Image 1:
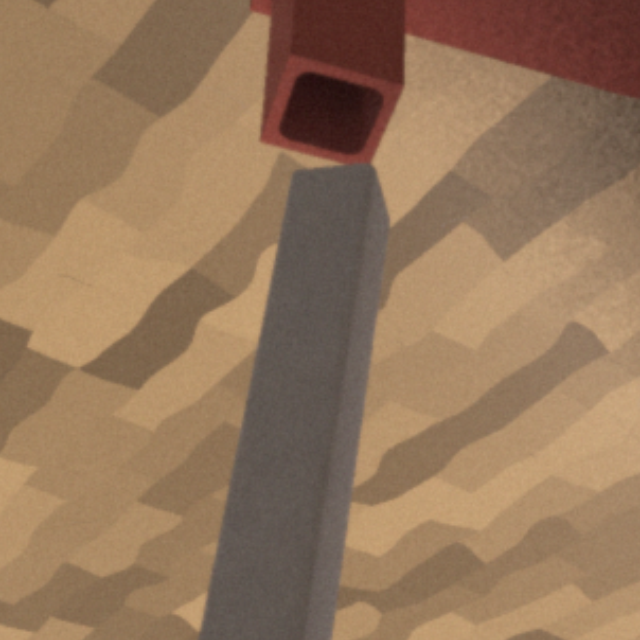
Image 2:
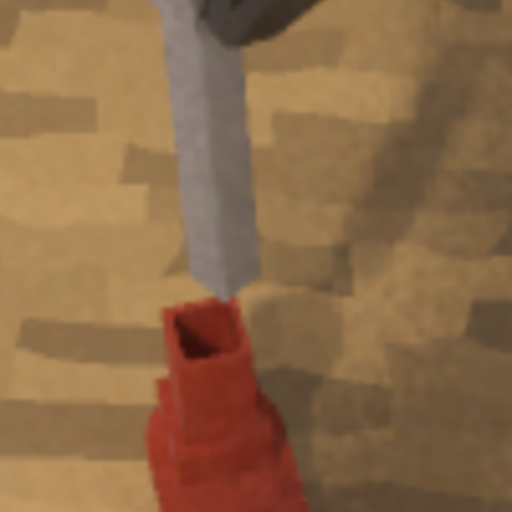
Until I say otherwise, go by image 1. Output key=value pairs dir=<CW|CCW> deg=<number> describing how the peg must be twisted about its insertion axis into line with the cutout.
dir=CW deg=31

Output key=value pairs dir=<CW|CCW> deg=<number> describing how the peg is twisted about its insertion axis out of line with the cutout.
dir=CCW deg=31

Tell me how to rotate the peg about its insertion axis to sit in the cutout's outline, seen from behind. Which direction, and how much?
Clockwise, 31 degrees

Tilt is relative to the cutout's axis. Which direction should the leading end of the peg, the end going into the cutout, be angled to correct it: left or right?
left

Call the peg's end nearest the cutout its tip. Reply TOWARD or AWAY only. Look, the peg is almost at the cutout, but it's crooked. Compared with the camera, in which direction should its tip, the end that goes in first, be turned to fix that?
TOWARD

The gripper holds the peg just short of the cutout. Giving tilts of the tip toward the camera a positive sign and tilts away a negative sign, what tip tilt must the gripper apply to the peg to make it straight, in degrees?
+2°

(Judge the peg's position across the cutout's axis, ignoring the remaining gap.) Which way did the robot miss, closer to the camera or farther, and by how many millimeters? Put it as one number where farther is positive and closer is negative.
-3.2 mm

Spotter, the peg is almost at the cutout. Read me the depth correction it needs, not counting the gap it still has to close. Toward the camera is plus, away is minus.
-3.2 mm

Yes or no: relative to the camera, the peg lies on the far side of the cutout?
No

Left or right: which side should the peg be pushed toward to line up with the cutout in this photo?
left

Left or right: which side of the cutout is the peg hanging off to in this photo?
right

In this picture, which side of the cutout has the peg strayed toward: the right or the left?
It has strayed toward the right.
